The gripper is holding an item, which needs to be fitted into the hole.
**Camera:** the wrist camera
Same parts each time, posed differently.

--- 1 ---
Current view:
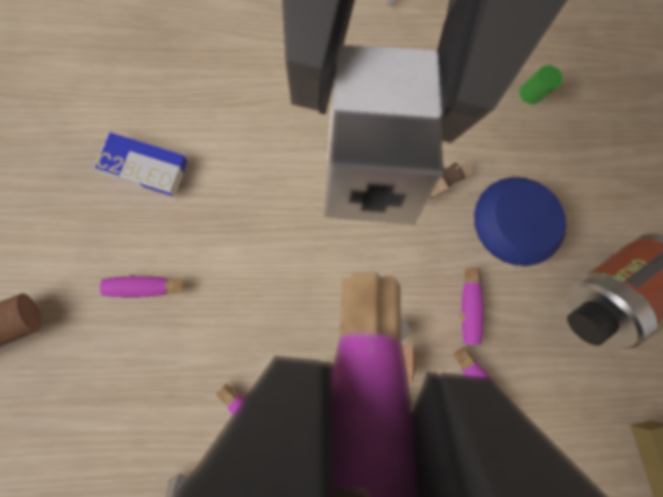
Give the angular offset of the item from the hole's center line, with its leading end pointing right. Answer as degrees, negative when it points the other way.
-0.1
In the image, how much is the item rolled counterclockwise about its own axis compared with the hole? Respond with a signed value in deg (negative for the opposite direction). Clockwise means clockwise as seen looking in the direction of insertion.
24.2
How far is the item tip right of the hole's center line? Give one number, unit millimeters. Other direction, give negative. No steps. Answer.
-0.6
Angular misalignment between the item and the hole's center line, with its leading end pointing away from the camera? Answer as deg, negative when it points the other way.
-0.7
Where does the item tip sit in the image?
(371, 281)
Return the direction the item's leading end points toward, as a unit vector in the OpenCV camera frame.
[0.09, -0.90, 0.42]

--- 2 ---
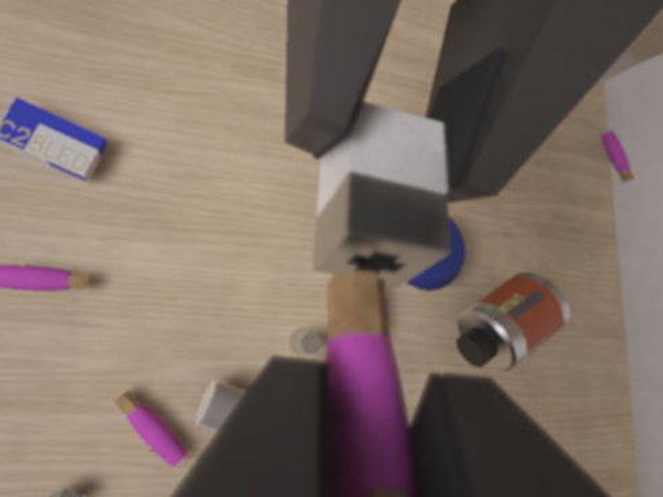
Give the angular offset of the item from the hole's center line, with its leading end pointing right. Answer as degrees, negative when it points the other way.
-5.3
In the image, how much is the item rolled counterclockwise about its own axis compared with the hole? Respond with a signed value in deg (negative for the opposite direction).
3.0
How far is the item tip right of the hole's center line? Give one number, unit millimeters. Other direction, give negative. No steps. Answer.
-3.0
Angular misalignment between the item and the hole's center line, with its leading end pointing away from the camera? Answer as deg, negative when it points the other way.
-0.7
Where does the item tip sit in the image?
(355, 280)
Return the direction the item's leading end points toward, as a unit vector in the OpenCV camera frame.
[0.00, -0.90, 0.44]

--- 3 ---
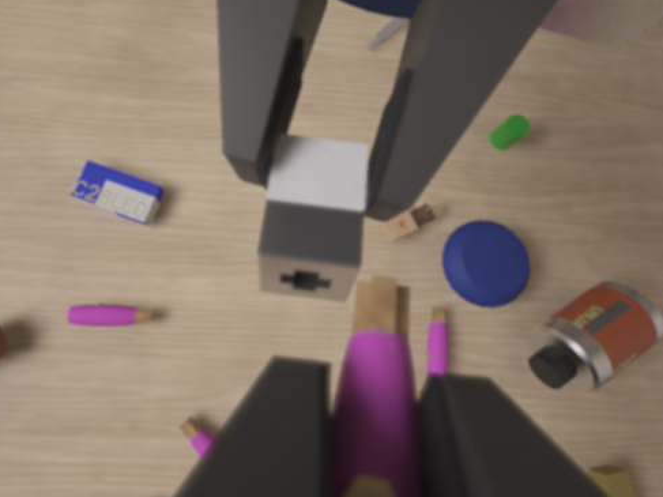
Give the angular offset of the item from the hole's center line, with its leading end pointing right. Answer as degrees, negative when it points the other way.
2.6
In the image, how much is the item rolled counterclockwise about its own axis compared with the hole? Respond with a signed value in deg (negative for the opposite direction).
8.9
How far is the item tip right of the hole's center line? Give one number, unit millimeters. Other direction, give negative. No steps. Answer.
12.0
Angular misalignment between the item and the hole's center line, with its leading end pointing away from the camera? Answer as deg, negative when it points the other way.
6.0
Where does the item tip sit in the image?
(382, 288)
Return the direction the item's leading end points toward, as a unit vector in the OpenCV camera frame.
[0.17, -0.81, 0.55]

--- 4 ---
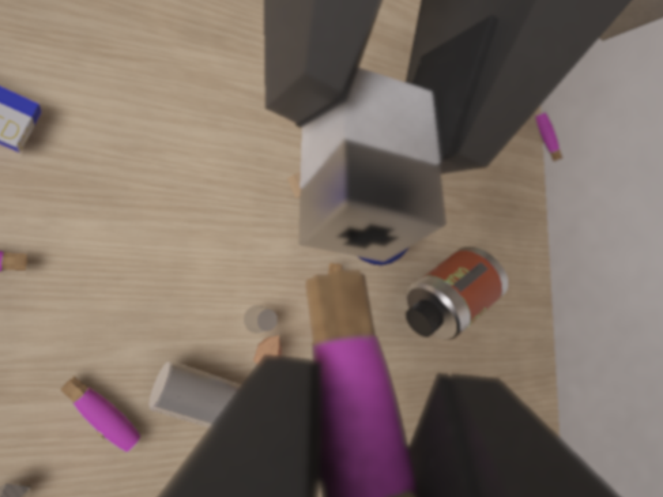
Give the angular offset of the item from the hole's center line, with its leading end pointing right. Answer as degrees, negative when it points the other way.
-8.2
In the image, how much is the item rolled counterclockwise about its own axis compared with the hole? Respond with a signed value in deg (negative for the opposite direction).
-2.8
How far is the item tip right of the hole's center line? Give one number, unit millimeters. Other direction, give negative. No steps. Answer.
-4.8
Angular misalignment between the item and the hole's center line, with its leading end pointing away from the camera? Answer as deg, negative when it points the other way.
-7.7
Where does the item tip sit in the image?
(334, 276)
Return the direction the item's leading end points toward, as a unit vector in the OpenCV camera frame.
[-0.12, -0.95, 0.29]
